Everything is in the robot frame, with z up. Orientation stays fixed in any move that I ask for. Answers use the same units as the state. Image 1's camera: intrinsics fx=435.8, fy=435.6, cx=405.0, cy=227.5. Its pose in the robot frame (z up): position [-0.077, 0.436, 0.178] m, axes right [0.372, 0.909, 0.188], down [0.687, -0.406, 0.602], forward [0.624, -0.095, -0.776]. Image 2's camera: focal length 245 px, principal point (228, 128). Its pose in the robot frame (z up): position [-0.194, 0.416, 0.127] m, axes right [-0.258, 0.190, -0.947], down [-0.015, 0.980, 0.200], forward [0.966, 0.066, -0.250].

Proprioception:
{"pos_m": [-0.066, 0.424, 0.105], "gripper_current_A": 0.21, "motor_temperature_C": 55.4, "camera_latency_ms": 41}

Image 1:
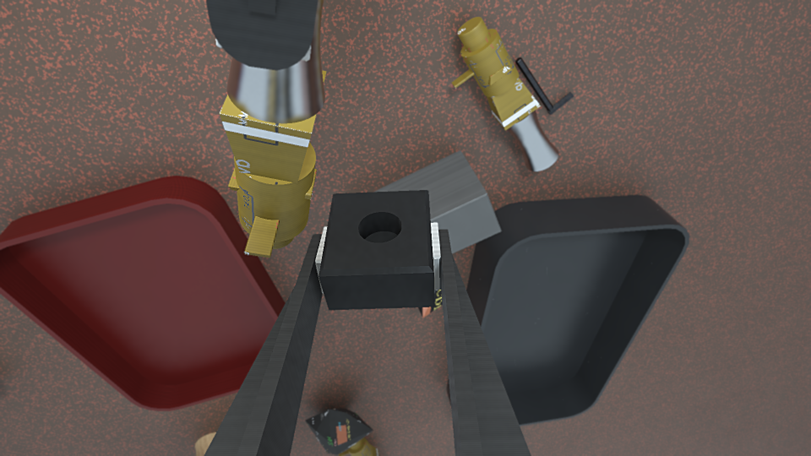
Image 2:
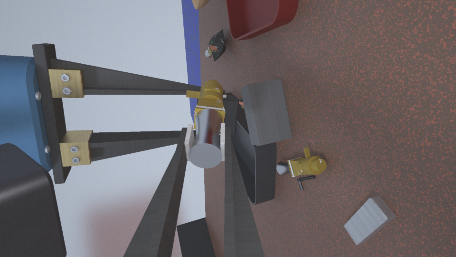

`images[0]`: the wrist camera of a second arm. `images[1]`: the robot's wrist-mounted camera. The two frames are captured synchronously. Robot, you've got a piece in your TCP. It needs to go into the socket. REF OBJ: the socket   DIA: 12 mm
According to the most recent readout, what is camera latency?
41 ms
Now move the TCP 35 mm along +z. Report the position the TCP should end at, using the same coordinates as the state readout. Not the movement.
[-0.066, 0.424, 0.140]
